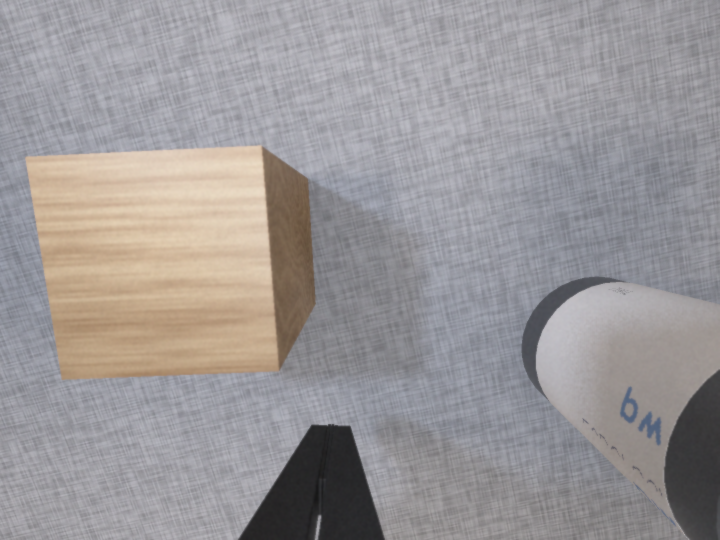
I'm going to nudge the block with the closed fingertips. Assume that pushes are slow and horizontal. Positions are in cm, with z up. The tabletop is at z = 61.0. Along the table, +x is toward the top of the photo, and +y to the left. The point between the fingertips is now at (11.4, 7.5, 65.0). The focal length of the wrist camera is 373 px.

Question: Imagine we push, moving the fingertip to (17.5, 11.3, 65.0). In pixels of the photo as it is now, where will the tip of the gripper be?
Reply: (221, 277)

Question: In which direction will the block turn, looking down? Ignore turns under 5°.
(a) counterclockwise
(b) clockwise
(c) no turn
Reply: c

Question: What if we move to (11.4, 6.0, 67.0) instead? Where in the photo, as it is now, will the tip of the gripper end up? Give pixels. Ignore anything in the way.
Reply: (373, 475)

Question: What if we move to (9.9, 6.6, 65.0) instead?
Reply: (355, 475)
